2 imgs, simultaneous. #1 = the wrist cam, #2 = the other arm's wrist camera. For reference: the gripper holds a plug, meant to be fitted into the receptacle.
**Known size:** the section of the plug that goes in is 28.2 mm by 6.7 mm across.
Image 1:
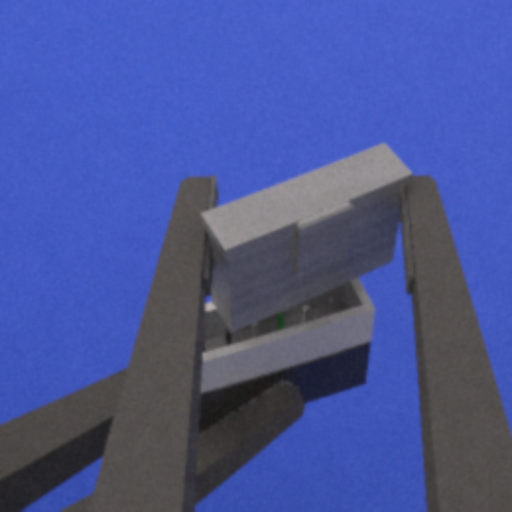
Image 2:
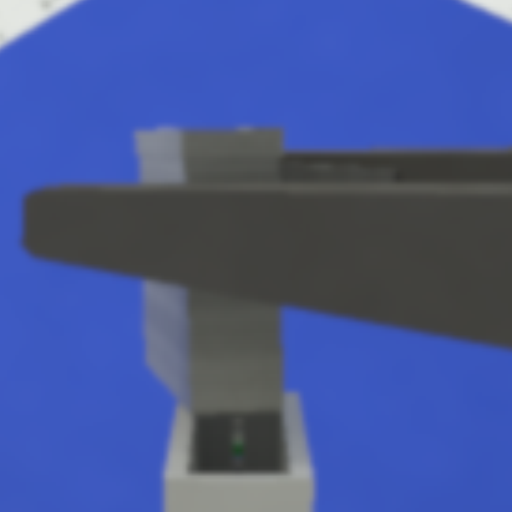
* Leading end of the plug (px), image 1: [303, 282]
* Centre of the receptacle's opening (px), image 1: [267, 314]
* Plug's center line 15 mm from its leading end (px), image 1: [307, 218]
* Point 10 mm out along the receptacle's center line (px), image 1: [265, 275]
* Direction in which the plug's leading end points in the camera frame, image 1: [-0.05, 0.81, 0.59]
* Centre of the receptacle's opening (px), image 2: [238, 430]
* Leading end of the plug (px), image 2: [208, 387]
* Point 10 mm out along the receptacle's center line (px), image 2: [238, 297]
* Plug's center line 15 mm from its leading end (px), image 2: [203, 195]
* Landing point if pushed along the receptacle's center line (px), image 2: [208, 412]
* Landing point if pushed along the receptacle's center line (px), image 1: [303, 289]
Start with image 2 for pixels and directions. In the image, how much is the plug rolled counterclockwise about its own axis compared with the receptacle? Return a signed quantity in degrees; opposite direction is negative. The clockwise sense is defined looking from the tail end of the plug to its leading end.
9
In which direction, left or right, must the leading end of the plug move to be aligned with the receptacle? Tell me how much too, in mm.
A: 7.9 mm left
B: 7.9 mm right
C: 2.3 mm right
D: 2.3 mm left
C
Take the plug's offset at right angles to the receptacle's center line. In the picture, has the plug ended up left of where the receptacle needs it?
Yes
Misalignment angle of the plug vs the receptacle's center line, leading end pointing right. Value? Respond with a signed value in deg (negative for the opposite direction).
1
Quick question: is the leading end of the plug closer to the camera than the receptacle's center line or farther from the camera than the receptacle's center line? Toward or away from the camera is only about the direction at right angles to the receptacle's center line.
Farther
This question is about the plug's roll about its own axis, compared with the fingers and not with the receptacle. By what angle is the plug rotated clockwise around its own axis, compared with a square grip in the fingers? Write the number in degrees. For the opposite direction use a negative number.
-30
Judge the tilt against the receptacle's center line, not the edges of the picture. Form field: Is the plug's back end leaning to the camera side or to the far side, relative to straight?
The back end leans 2° to the far side.
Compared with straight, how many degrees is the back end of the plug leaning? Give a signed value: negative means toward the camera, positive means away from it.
+2°
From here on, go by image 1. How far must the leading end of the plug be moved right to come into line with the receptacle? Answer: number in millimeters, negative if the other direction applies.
-5.6
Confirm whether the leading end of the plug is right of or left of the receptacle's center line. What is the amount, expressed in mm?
5.6 mm right
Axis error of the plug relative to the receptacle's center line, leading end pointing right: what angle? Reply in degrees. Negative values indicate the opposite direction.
-2
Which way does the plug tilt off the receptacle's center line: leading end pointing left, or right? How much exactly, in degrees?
2 degrees left
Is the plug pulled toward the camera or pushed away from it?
pushed
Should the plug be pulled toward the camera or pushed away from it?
pulled
